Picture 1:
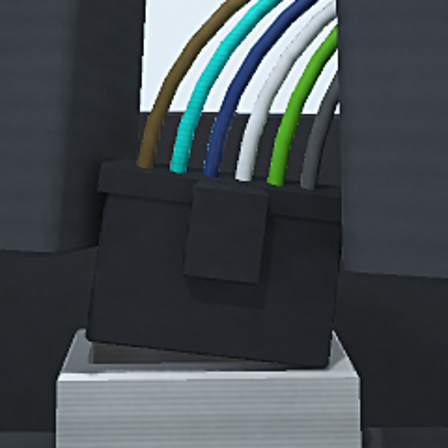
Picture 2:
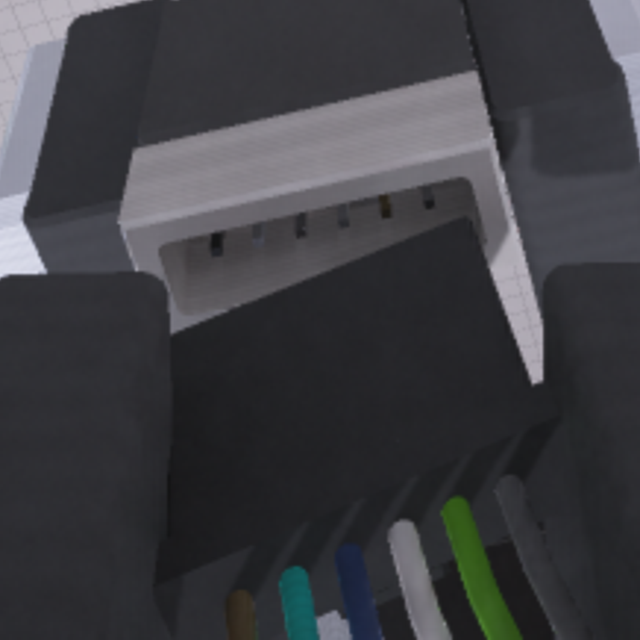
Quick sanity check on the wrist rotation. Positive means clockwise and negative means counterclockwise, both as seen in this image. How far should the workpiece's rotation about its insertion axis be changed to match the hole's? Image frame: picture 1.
3°

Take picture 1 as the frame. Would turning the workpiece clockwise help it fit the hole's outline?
Yes.

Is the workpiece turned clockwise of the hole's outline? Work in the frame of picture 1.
No.

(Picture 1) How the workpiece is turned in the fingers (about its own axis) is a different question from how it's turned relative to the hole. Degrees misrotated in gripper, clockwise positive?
-17°

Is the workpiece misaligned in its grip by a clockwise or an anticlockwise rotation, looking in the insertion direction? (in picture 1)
Anticlockwise

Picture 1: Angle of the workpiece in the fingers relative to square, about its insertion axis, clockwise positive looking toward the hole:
-17°

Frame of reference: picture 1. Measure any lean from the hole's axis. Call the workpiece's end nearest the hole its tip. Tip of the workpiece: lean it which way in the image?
Right

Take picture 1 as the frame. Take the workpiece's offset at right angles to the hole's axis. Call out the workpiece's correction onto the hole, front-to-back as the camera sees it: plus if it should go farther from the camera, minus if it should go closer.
+2.8 mm

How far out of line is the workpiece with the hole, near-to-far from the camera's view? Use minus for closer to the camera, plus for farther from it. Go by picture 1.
-2.8 mm

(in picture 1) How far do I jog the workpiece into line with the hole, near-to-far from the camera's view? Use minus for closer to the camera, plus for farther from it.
+2.8 mm
